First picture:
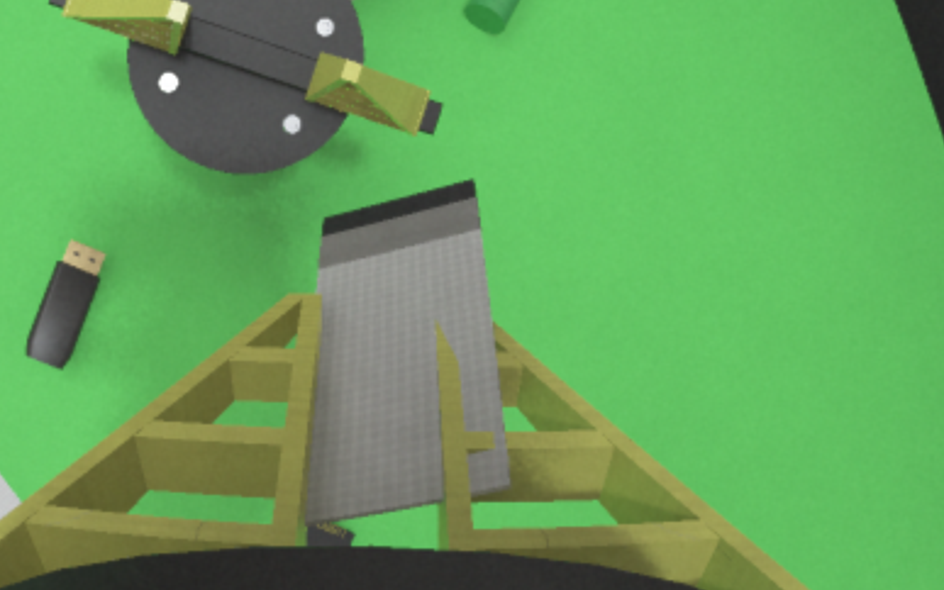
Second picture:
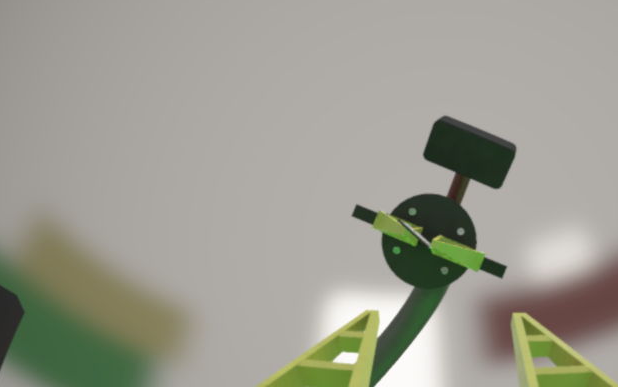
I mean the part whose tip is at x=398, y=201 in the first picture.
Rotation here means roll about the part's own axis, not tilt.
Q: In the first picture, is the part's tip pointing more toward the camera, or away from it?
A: away
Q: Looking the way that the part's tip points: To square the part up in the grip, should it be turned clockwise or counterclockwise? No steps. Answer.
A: clockwise
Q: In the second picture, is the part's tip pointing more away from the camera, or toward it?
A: toward
